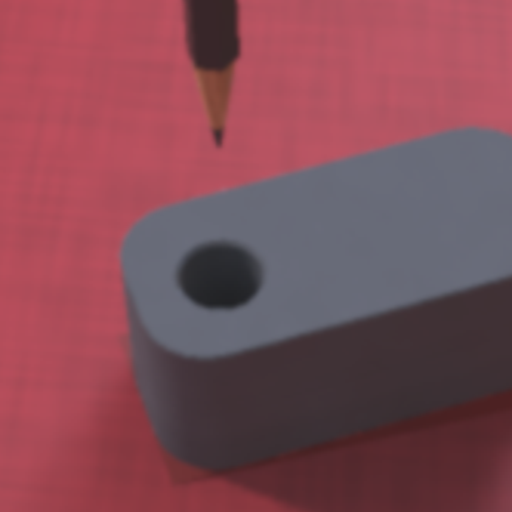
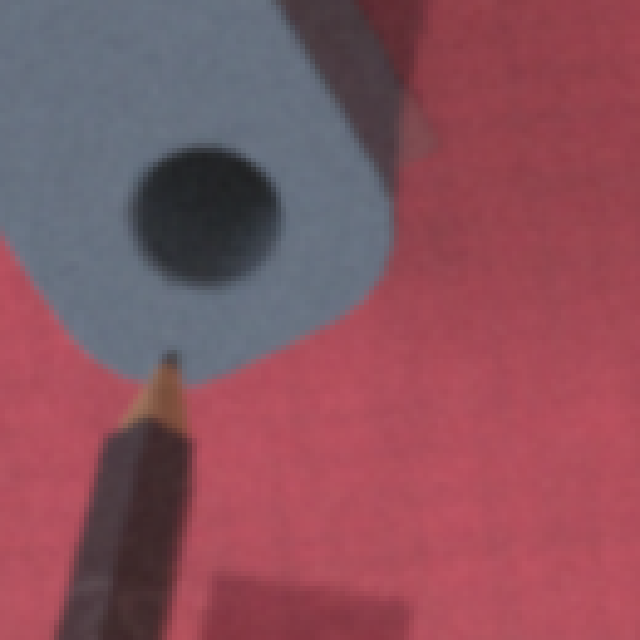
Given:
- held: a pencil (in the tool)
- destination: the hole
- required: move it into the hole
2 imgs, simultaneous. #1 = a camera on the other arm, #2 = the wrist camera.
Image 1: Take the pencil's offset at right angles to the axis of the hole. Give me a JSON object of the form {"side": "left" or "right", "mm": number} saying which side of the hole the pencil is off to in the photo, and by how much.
{"side": "right", "mm": 0.7}
